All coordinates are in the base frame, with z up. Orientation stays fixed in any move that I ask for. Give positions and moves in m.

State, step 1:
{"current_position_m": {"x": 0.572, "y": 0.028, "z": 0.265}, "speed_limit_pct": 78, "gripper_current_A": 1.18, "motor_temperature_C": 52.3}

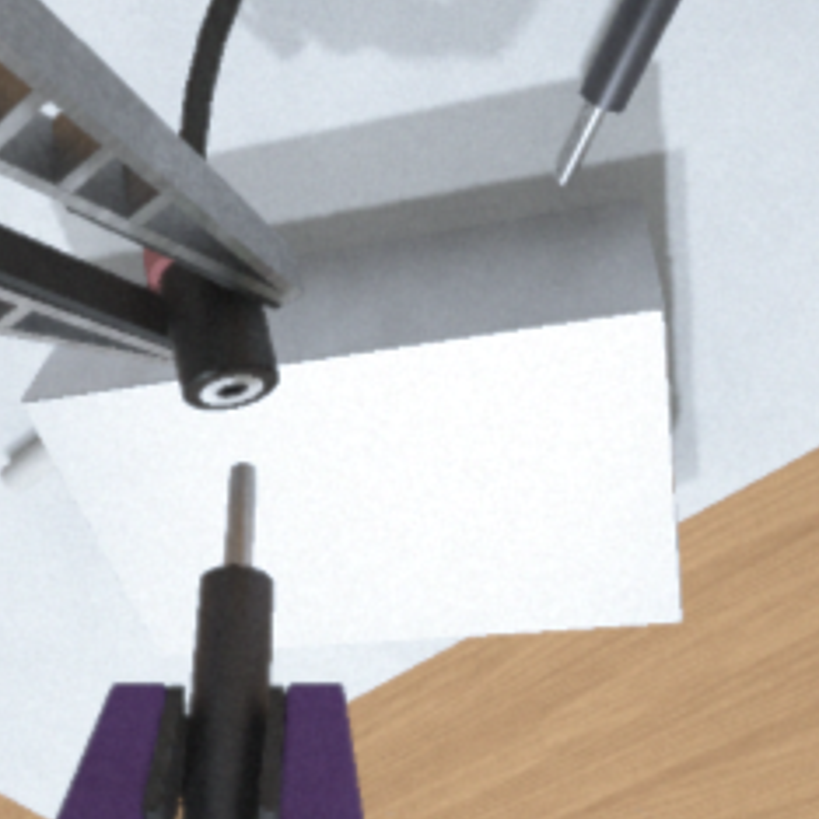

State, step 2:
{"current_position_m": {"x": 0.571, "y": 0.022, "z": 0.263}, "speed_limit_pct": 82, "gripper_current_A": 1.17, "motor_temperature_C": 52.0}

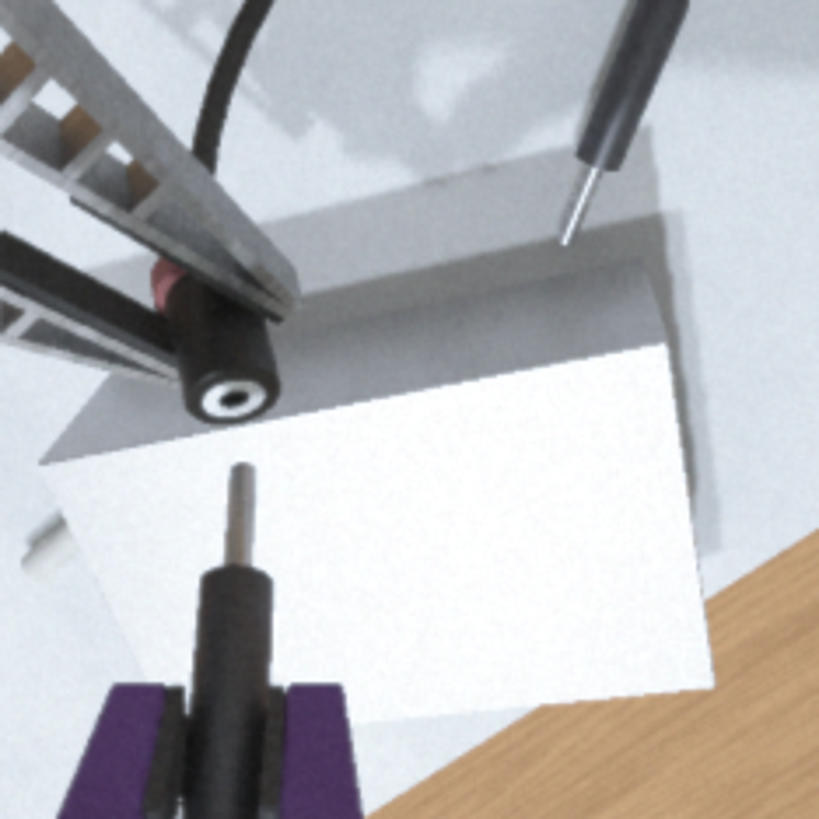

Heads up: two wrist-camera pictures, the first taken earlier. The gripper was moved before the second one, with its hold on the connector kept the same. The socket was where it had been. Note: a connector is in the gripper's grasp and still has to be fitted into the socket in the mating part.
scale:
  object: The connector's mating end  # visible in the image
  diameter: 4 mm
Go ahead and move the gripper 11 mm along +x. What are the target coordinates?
{"x": 0.582, "y": 0.022, "z": 0.263}
